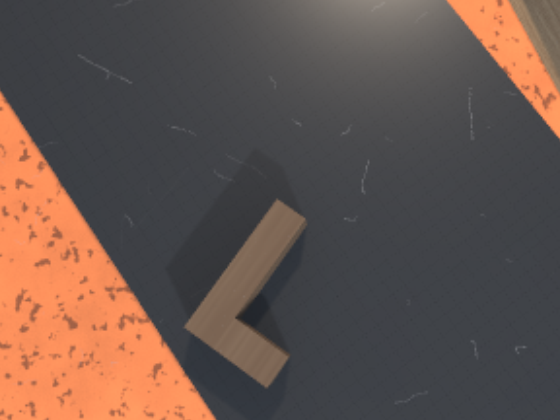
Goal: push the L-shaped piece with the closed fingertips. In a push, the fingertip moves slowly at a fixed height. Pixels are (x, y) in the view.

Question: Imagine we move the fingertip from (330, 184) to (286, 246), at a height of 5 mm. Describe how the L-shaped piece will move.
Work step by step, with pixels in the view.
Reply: In the view, it goes mostly down.
The center of mass is at (249, 296).
The push's line passes through the center of mass.
Pushing down, through the center of mass, slides it with almost no turn.
Answer: It slides along with almost no turn.
